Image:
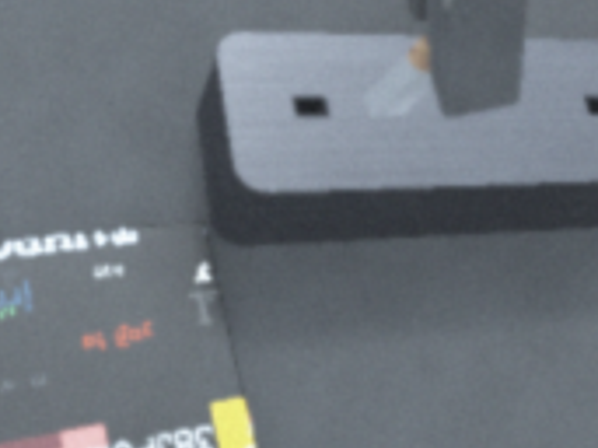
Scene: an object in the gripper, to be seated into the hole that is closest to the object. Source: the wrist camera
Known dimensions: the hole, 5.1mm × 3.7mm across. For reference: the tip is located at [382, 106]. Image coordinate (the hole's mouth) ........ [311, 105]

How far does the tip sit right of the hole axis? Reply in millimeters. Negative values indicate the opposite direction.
+8.8
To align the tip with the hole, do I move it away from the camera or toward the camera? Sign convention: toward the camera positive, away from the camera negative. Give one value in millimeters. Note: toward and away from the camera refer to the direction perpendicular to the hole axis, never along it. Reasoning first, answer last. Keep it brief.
Tip at [382, 106], hole at [311, 105]
Gap along the axis ≈ 26.9 mm
Pushed straight in, it lands at [325, 209]
Its miss has a component of 85.9 px toward the camera
Scale that way ≈ 5.61 px/mm
Offset = 85.9 / 5.61 = 15.3 mm
Final answer: -15.3
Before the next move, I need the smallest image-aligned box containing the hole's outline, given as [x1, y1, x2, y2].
[293, 95, 329, 116]
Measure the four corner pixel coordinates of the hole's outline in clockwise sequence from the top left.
[293, 95], [325, 95], [329, 115], [296, 116]
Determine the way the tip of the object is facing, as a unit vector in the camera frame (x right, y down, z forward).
[-0.49, 0.47, 0.74]
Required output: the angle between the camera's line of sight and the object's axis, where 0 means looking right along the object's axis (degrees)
38°
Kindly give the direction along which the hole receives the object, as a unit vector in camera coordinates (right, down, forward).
[-0.35, 0.58, 0.73]
